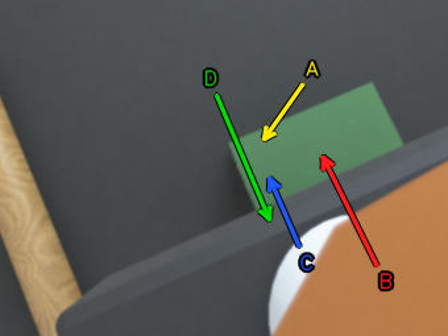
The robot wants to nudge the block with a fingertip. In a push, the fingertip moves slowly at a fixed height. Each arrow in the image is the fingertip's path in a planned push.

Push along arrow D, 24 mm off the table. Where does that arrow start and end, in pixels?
From [216, 95] to [269, 218]

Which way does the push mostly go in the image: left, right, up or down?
down

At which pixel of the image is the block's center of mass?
[311, 152]

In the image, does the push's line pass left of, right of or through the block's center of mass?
Left of it

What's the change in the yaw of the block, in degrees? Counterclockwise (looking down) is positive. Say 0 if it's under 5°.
55
